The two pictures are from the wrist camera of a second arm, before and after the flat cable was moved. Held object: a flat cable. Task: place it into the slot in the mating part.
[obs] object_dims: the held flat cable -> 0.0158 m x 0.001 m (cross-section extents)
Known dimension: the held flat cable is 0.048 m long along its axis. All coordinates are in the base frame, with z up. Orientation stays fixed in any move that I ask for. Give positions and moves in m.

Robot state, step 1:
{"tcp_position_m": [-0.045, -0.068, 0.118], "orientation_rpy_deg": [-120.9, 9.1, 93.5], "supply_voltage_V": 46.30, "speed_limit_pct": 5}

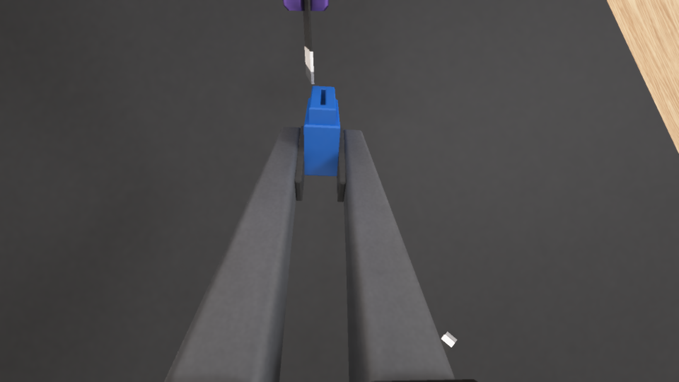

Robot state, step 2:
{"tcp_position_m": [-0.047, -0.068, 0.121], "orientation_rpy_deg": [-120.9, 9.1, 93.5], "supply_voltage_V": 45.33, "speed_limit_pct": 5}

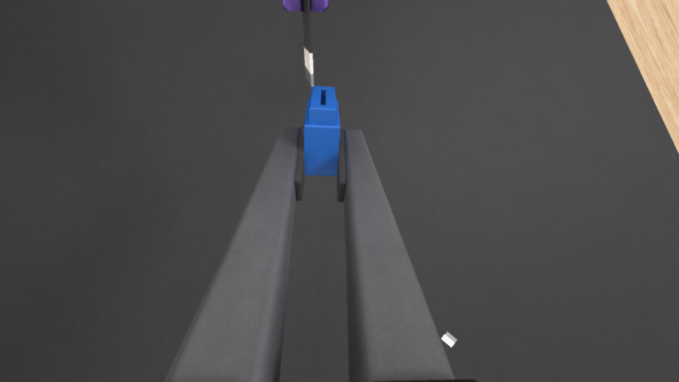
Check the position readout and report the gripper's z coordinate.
0.121 m
